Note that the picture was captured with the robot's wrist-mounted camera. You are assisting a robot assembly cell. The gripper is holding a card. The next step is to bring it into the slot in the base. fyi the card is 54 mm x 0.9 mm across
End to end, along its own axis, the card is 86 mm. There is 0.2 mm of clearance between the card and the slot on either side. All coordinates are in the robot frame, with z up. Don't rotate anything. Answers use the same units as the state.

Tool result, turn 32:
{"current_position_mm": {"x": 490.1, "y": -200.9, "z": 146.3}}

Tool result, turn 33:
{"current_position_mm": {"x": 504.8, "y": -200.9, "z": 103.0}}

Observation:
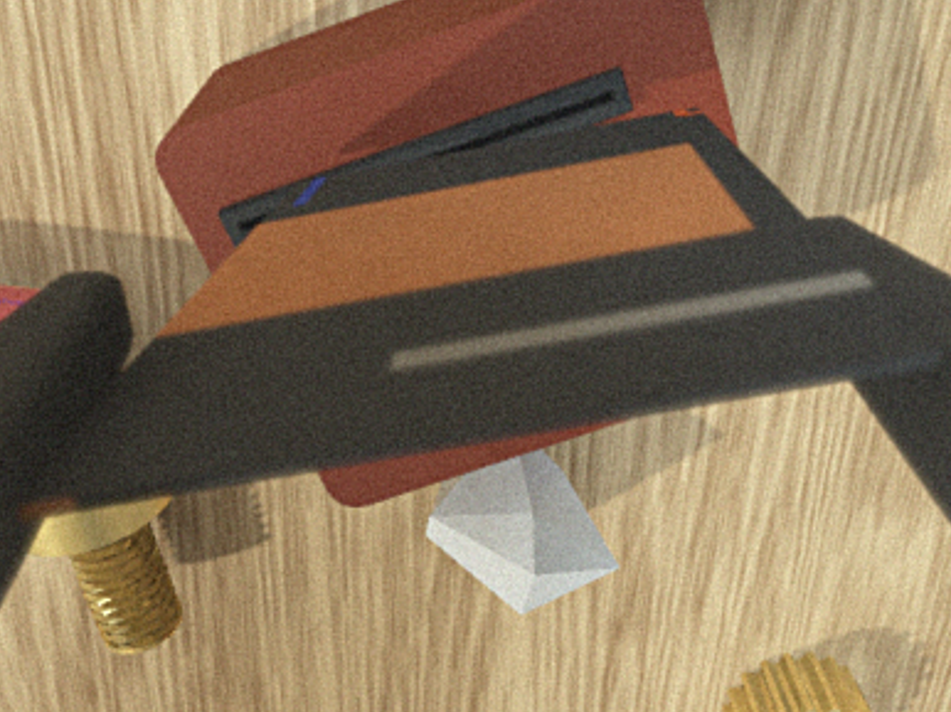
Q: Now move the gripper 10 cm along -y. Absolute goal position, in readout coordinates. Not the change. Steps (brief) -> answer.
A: Now at {"x": 504.8, "y": -200.9, "z": 103.0}
Move by {"x": 0.0, "y": -100.0, "z": 0.0}
x: 504.8 + 0.0 = 504.8
y: -200.9 - 100.0 = -300.9
z: 103.0 + 0.0 = 103.0
Answer: {"x": 504.8, "y": -300.9, "z": 103.0}
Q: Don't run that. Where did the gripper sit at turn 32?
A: {"x": 490.1, "y": -200.9, "z": 146.3}
